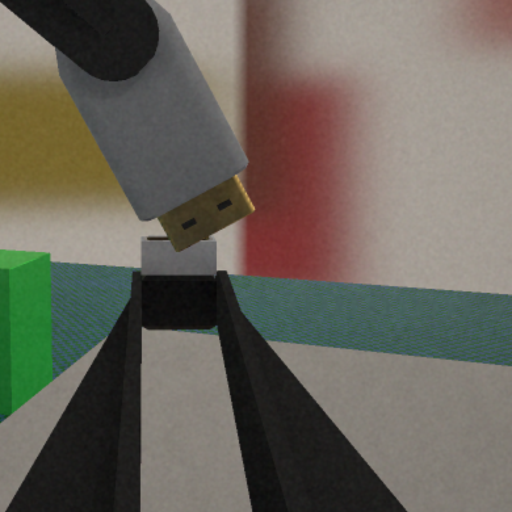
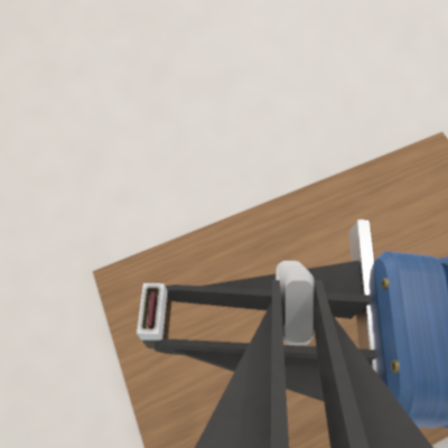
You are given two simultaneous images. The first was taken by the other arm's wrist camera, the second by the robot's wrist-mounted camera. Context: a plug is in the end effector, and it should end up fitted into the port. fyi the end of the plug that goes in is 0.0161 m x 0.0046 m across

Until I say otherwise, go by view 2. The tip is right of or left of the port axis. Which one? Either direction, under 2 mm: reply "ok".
right

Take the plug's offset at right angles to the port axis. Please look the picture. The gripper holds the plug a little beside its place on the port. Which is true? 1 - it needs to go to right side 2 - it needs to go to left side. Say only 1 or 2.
2

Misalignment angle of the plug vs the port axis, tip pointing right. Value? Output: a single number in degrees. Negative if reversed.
5.2

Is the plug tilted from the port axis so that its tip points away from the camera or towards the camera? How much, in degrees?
away, 27.9°

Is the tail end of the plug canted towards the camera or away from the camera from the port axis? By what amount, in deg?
towards, 27.9°
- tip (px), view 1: [215, 230]
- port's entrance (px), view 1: [178, 238]
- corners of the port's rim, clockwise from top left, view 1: [146, 236], [208, 236], [210, 240], [146, 240]
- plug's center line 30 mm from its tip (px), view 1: [135, 83]
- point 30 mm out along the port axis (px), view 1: [177, 126]
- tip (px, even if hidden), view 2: [288, 288]
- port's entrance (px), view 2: [150, 307]
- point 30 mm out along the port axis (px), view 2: [135, 279]
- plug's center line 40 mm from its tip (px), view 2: [298, 309]
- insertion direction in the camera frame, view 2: [0.00, 0.53, 0.85]
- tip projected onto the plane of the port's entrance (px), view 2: [286, 299]
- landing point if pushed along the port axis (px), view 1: [214, 292]

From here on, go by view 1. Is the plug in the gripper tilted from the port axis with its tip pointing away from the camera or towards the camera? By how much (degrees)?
away, 3.9°

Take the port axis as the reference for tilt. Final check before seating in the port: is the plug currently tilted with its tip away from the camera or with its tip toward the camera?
It is tilted with its tip 3.9° away from the camera.

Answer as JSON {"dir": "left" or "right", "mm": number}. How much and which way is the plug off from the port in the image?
{"dir": "right", "mm": 8.0}

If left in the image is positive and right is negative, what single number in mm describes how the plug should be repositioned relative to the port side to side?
+8.0 mm
